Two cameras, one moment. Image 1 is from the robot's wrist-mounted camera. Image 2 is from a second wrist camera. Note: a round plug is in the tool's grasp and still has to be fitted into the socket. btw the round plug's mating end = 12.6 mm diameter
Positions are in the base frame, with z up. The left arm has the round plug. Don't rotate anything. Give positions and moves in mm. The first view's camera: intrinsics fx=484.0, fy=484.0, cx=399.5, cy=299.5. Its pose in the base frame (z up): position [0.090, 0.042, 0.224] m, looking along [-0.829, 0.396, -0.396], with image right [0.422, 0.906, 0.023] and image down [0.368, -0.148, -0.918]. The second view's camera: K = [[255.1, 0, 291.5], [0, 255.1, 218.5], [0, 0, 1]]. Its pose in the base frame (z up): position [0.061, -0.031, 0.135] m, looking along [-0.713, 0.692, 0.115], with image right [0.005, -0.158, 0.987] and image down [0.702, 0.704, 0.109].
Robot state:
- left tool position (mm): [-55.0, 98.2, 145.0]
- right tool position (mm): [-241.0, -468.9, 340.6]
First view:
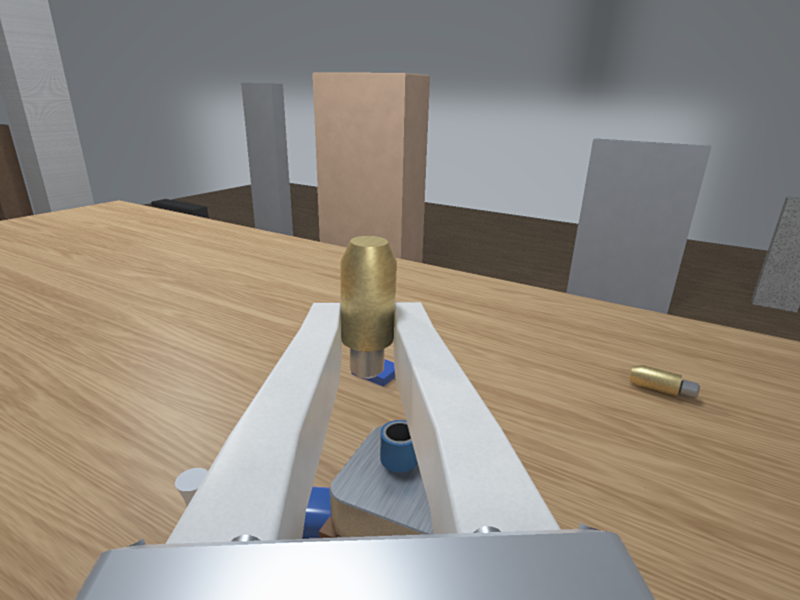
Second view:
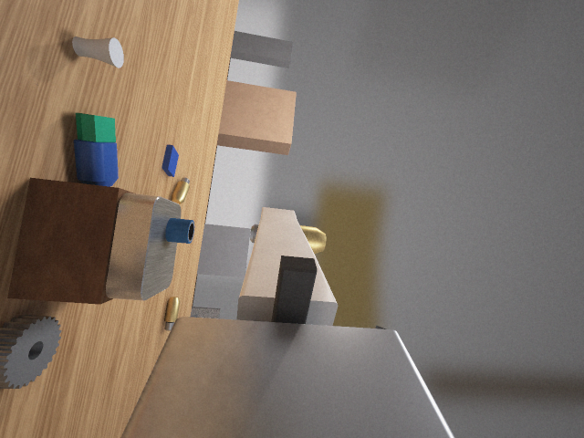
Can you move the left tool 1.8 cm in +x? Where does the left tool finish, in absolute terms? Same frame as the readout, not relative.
[-37.0, 98.2, 145.0]
